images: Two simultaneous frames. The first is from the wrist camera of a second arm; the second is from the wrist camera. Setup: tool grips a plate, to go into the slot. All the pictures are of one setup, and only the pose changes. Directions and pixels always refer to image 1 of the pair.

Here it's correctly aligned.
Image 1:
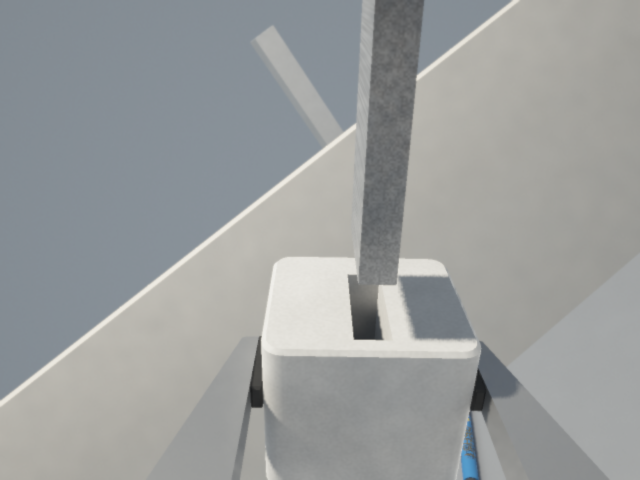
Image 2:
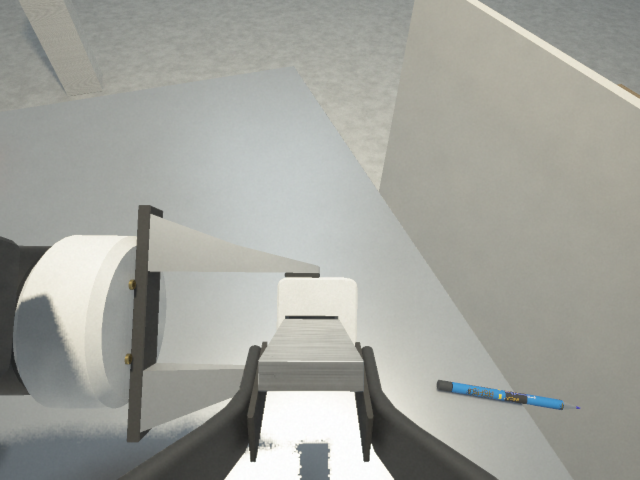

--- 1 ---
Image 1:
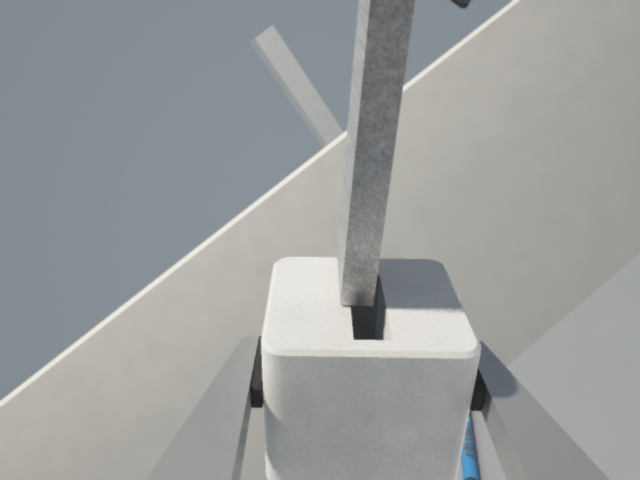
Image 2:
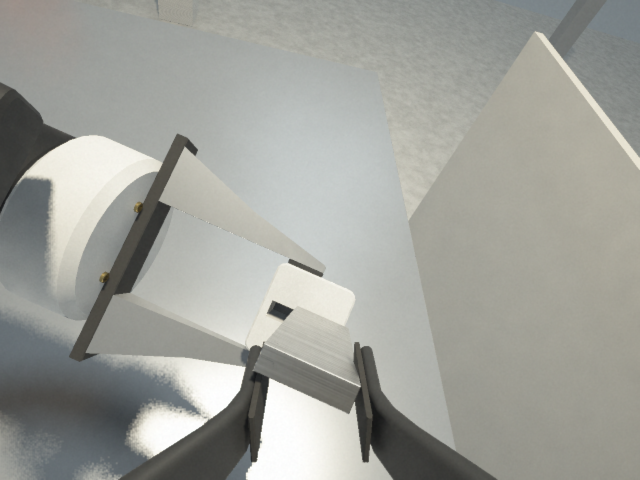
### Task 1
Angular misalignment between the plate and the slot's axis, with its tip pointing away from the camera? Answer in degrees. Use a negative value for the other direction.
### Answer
2

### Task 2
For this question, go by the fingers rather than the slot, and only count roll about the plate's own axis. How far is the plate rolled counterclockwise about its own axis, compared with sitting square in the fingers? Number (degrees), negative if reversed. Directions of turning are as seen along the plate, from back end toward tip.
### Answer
-23

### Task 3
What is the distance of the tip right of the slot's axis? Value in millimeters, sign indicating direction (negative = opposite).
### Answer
-3.6

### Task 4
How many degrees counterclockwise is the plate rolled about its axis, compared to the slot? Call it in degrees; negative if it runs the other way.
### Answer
0
